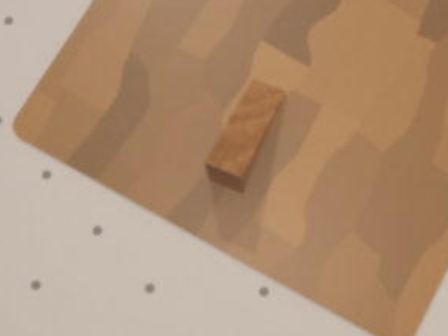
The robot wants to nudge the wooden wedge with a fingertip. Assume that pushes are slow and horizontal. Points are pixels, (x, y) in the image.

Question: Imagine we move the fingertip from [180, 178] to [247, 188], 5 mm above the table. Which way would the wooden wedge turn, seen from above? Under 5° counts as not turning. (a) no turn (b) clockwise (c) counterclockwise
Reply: c
